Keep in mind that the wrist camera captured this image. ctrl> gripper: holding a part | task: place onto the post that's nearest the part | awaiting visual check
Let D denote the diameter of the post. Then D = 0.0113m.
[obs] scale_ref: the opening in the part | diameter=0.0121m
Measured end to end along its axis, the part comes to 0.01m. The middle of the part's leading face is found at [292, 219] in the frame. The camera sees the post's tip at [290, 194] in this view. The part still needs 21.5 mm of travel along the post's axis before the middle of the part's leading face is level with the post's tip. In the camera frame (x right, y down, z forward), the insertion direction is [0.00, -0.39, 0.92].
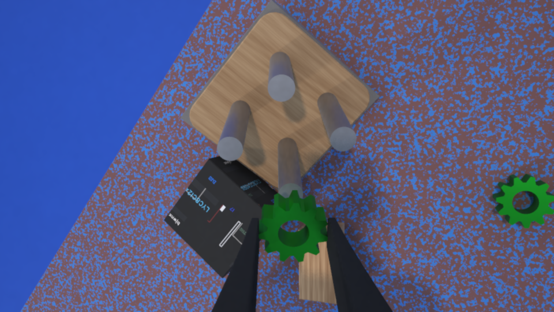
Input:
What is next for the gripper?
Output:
It's lined up and straight, so guide it straight on.
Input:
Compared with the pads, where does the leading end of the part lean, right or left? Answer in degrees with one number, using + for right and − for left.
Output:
0
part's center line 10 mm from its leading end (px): [293, 233]
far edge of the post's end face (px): [291, 205]
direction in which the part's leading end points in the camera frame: [0.00, -0.39, 0.92]
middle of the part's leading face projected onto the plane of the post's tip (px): [290, 194]
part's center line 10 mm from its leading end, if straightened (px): [293, 233]
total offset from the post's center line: 0.0 mm
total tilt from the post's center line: 0°
